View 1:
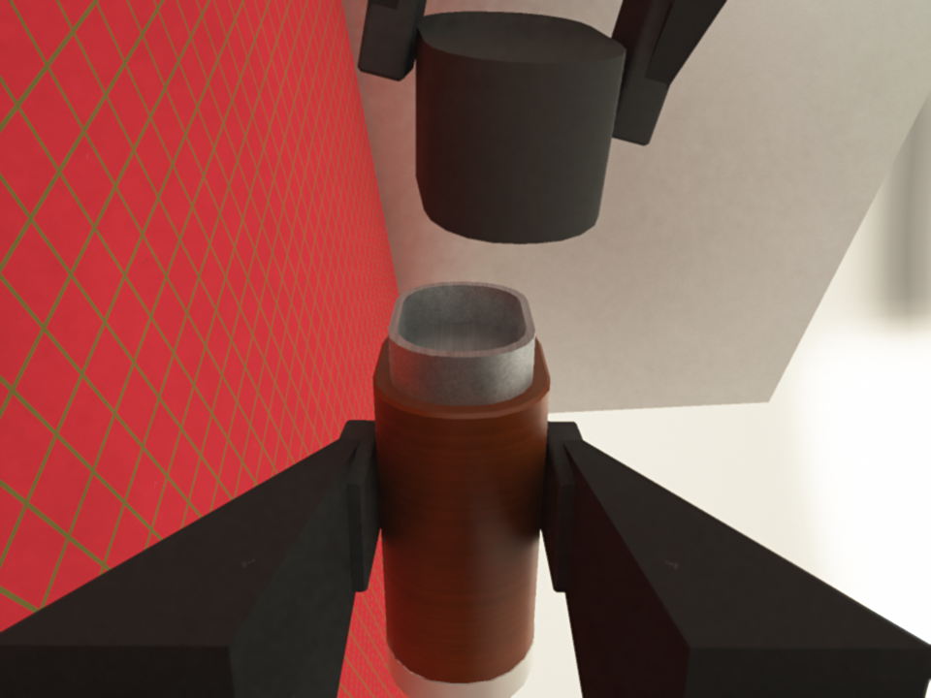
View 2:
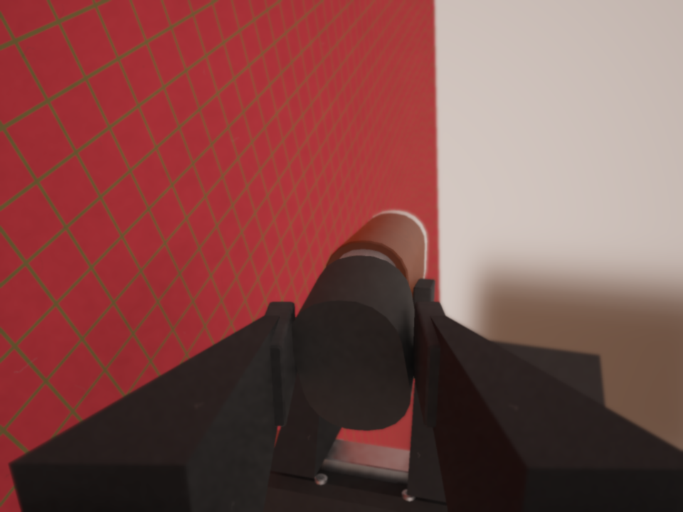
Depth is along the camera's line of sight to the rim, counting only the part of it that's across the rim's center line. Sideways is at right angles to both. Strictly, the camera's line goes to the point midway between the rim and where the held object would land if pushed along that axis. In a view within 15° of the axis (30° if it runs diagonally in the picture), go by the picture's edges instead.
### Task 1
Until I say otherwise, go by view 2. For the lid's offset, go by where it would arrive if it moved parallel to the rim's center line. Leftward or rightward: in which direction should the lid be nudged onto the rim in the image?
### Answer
Leftward

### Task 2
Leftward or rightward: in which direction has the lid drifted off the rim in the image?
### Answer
Rightward

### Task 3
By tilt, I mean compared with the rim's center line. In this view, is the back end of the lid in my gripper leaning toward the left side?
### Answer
No

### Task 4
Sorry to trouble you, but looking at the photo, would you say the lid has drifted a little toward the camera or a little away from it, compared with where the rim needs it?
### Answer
toward

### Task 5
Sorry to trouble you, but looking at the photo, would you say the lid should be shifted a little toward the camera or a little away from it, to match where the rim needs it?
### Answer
away

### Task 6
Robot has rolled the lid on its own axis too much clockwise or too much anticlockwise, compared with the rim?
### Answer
anticlockwise

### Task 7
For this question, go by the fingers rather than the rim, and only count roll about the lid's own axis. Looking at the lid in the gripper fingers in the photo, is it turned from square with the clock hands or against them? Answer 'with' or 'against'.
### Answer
against

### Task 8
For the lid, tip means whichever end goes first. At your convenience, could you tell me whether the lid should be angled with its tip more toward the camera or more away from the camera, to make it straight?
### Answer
Away

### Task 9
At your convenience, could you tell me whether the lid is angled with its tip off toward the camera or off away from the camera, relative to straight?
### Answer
Toward
